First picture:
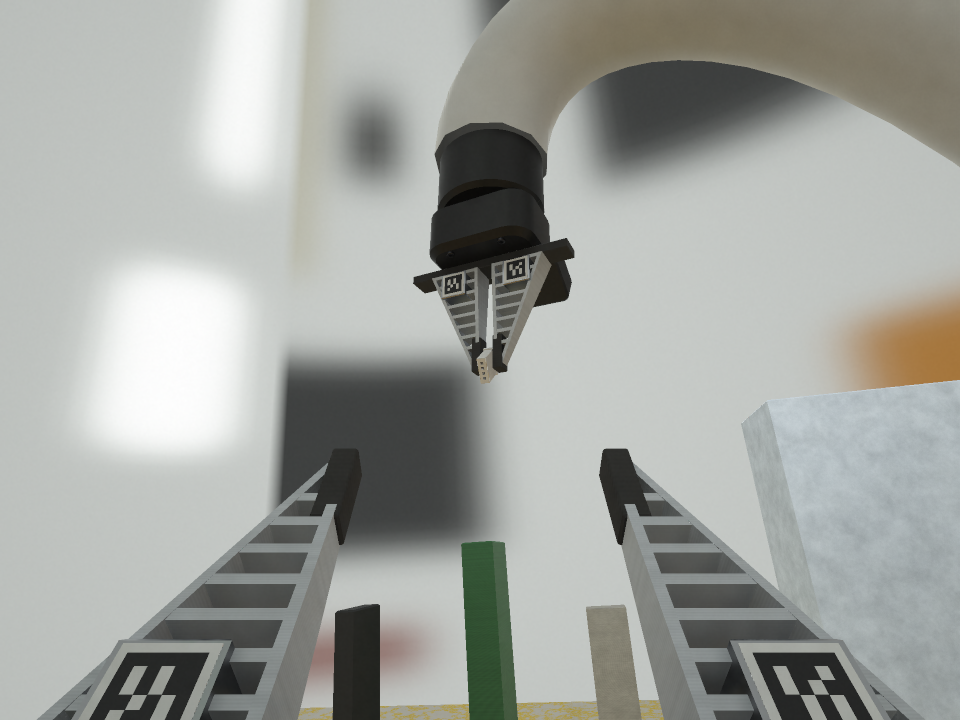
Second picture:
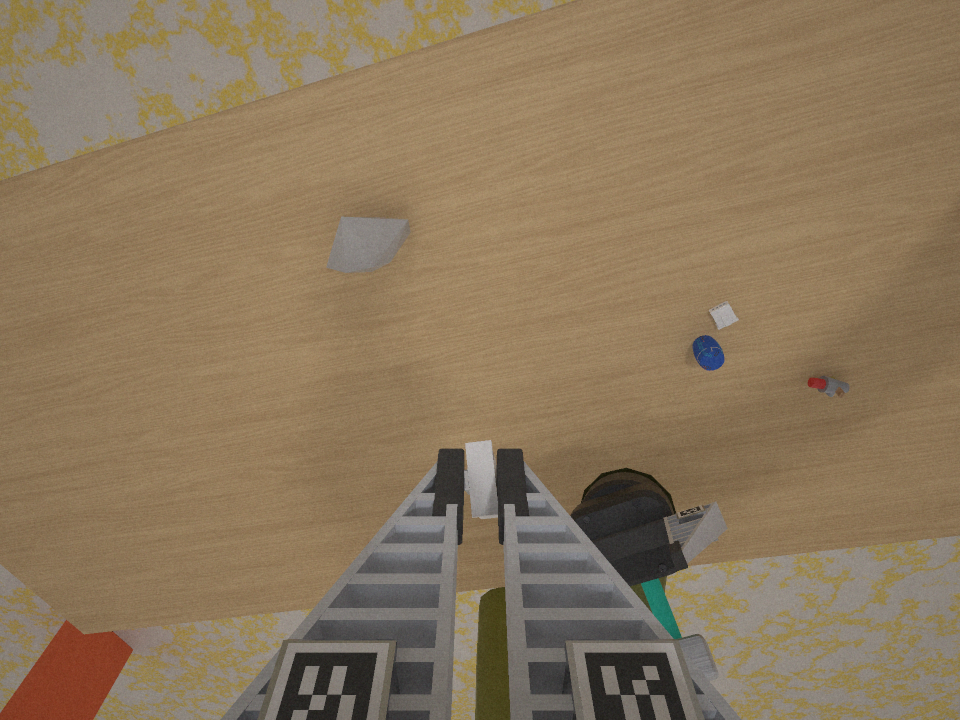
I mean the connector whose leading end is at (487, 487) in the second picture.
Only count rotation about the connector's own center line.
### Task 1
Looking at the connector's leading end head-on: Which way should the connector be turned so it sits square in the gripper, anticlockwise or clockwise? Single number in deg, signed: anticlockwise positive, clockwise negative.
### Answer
6
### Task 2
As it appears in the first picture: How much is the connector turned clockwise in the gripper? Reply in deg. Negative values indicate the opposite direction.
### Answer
6
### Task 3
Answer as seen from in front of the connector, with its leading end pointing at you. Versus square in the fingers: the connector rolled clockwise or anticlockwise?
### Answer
Clockwise
